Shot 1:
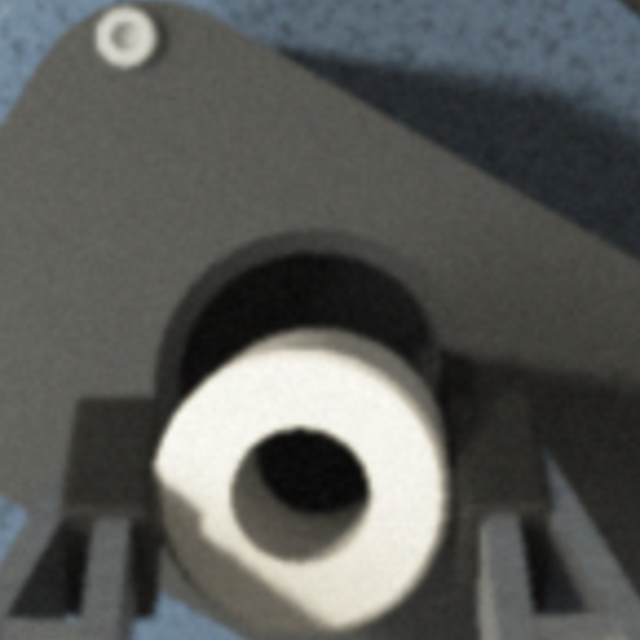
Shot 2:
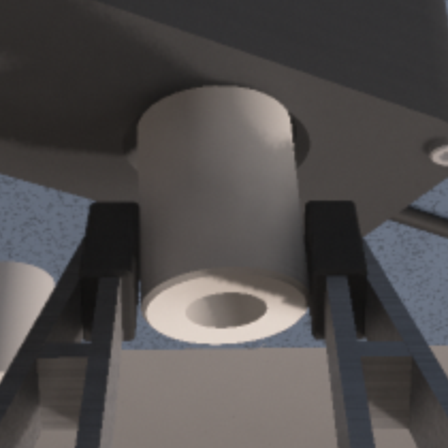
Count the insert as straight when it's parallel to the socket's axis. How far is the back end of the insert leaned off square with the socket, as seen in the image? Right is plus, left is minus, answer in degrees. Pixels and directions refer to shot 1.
-3°
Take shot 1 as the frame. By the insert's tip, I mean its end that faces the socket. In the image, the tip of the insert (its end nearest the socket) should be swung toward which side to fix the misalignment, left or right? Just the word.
left
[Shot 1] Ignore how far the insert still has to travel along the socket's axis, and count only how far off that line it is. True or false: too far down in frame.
True
